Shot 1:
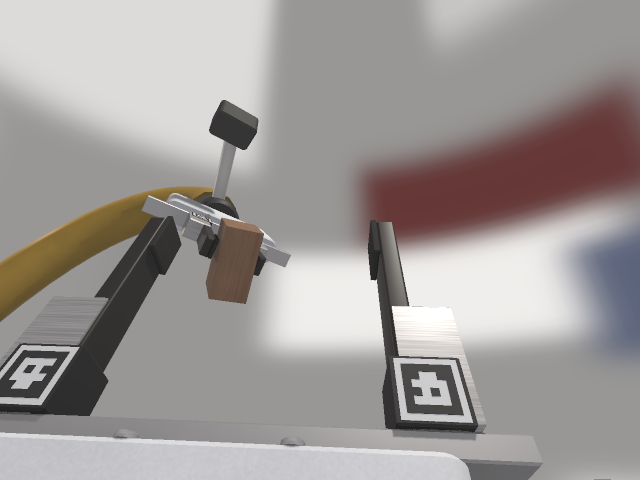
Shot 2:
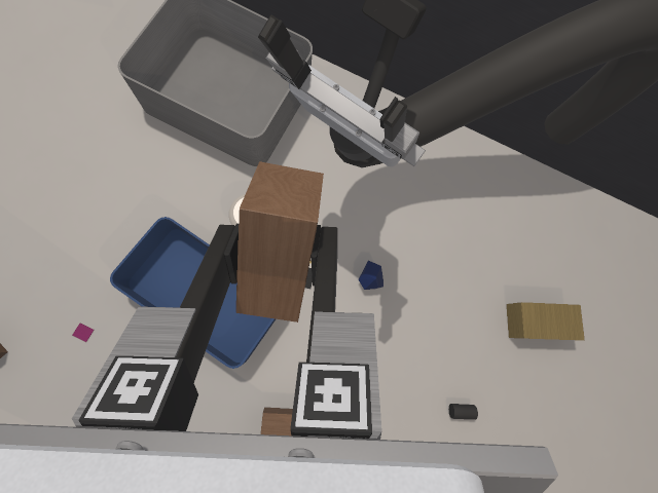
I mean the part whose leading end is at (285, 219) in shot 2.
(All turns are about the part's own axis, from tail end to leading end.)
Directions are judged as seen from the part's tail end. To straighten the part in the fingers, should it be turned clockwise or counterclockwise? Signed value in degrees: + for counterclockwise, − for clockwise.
10.7

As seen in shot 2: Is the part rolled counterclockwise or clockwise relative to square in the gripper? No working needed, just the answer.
Clockwise

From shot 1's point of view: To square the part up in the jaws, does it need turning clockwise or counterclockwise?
Clockwise

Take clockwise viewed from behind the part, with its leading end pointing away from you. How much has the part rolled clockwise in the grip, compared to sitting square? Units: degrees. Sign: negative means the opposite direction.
10.7
